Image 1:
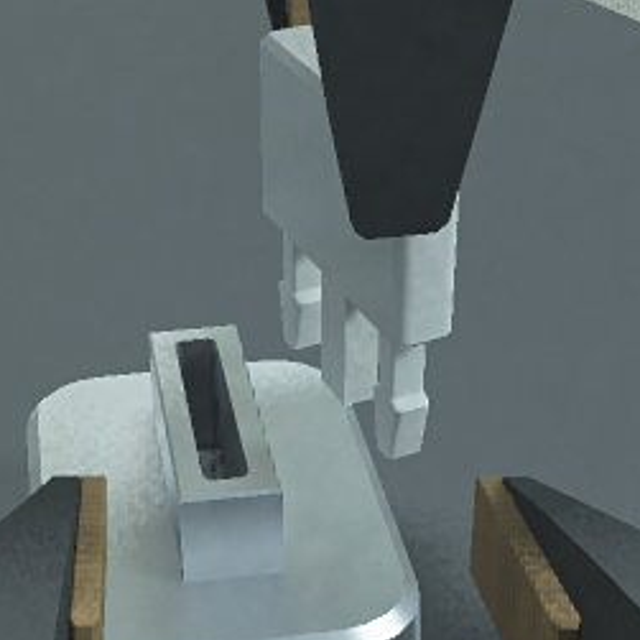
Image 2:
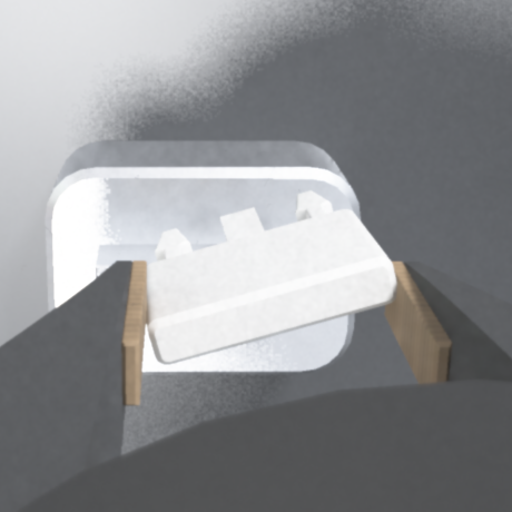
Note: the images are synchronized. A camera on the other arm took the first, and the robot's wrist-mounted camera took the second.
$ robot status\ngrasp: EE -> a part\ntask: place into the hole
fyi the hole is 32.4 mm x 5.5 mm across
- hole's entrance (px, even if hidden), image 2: [199, 295]
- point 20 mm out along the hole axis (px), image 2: [202, 343]
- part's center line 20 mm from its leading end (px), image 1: [351, 245]
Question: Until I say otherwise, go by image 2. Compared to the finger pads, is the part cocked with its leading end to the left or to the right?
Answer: left
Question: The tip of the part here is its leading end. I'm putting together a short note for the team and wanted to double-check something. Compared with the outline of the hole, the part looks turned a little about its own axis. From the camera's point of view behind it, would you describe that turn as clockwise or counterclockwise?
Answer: Counterclockwise
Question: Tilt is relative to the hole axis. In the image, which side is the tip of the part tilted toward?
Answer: Left
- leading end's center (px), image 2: [239, 222]
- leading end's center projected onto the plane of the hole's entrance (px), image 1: [348, 421]
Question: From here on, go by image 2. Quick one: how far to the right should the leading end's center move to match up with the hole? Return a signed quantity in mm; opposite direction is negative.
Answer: -9.3
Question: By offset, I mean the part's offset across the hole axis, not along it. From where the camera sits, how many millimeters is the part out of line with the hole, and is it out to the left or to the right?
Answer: 9.3 mm, to the right
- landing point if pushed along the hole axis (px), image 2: [237, 214]
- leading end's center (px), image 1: [348, 391]
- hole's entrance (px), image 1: [209, 404]
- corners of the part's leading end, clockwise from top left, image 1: [282, 337], [313, 330], [422, 450], [388, 460]
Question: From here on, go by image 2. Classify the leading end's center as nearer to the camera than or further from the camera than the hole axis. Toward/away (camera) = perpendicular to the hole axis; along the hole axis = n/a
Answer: nearer
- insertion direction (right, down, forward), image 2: [-0.02, -0.28, 0.96]
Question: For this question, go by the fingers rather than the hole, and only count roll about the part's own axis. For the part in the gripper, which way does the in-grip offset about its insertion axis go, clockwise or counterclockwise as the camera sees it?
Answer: counterclockwise
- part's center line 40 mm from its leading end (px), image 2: [274, 314]
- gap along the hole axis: 4.4 mm
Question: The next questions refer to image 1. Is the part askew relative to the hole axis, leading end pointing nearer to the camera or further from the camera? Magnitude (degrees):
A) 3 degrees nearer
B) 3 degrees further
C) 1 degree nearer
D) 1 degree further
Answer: B
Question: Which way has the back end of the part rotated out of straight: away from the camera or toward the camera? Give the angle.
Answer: Toward the camera, 3°
